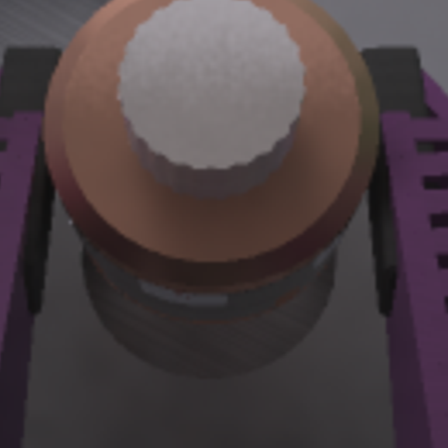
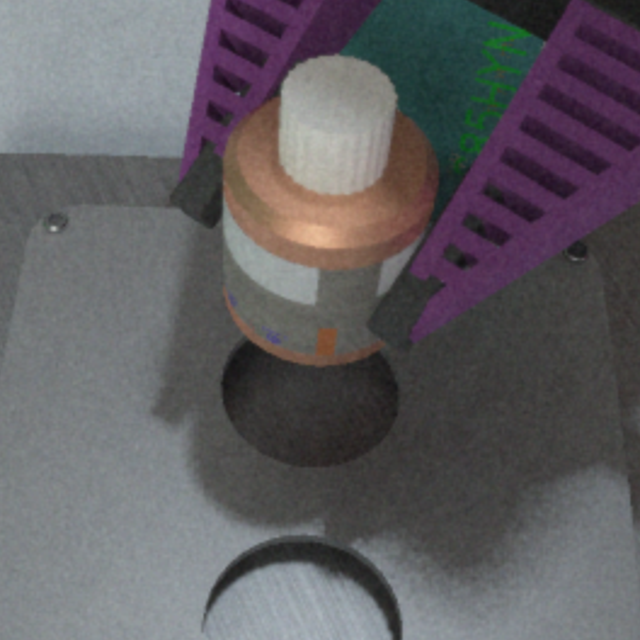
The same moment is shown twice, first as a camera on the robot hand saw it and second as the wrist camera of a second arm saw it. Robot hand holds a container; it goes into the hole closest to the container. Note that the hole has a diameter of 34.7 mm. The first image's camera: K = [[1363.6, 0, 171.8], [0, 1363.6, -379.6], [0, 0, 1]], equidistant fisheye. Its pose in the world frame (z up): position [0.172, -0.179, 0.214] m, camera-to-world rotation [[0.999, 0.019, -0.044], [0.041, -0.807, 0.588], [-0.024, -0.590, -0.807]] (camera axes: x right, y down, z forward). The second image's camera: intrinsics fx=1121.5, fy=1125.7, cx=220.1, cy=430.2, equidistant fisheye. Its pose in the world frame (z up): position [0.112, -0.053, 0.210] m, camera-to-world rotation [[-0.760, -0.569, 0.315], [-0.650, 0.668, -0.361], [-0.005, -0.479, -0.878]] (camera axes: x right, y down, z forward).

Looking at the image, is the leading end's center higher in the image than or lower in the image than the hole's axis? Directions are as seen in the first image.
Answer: Higher
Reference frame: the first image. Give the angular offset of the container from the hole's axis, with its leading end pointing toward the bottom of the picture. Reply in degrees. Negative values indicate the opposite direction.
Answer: 0
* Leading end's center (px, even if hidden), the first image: (210, 194)
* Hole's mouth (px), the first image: (209, 255)
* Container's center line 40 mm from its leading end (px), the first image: (211, 99)
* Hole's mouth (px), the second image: (311, 386)
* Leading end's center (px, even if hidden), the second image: (317, 292)
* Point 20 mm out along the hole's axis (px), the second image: (318, 328)
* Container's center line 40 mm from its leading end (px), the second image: (336, 124)
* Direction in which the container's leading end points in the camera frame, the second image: [0.00, 0.48, 0.88]
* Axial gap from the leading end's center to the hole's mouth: 32.5 mm
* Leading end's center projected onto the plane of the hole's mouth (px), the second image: (305, 392)
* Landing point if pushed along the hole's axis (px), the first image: (210, 242)
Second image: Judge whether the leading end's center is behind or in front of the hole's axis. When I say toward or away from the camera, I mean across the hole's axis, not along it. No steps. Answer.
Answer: In front
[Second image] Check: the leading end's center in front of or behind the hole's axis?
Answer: In front
